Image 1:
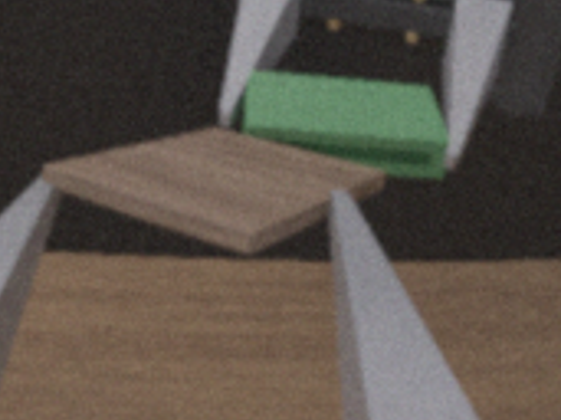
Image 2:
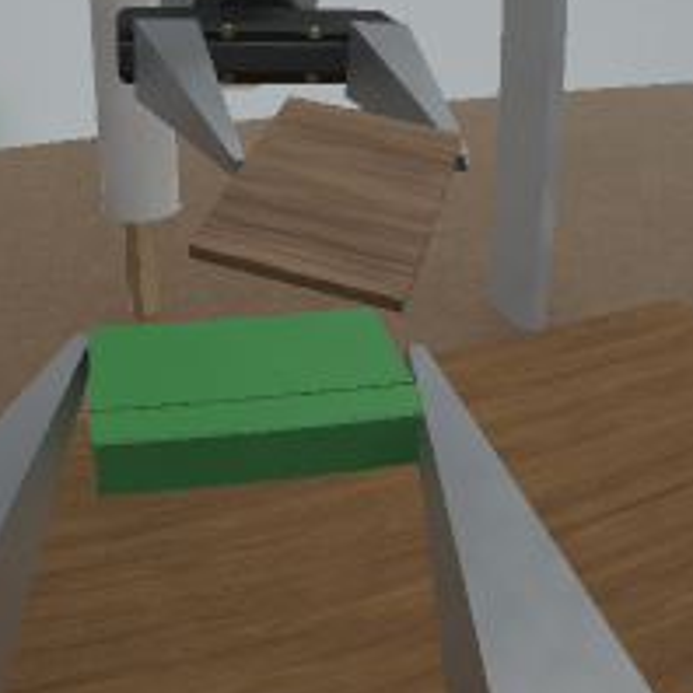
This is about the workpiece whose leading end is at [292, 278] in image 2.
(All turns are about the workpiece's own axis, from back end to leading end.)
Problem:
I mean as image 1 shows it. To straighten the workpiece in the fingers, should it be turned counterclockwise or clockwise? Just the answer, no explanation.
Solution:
Counterclockwise
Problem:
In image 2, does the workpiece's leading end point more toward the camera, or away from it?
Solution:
Toward
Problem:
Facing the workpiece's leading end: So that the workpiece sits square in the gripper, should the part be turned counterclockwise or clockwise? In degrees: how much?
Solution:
5° clockwise
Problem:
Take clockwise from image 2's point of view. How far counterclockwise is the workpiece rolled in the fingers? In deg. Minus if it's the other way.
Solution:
+5
